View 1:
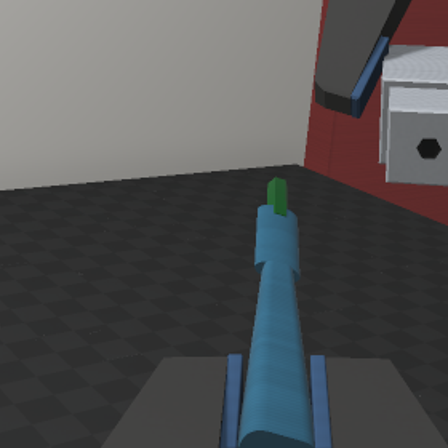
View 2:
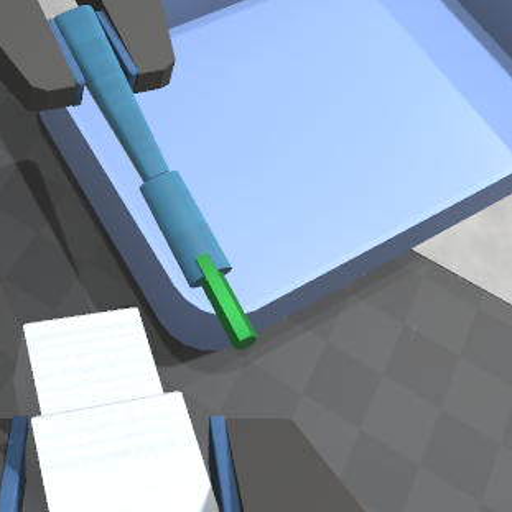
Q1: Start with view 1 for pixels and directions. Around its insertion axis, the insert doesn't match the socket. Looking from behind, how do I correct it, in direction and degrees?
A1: Counter-clockwise by 18°
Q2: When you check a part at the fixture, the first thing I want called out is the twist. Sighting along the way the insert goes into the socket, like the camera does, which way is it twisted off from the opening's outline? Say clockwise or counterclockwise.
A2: clockwise
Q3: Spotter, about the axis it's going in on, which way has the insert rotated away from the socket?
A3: Clockwise
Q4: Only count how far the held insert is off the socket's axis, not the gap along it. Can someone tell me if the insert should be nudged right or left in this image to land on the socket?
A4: It should be nudged right.
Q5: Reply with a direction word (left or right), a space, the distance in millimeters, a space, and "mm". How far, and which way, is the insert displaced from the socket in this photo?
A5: left 24 mm
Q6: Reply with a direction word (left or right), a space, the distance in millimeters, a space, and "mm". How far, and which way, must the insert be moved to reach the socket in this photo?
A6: right 24 mm
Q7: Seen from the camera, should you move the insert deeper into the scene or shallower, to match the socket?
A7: Shallower
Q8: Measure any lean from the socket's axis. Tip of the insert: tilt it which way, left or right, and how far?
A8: 8° to the right
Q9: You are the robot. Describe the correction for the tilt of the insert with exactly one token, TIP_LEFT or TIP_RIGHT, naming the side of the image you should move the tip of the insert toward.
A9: TIP_RIGHT
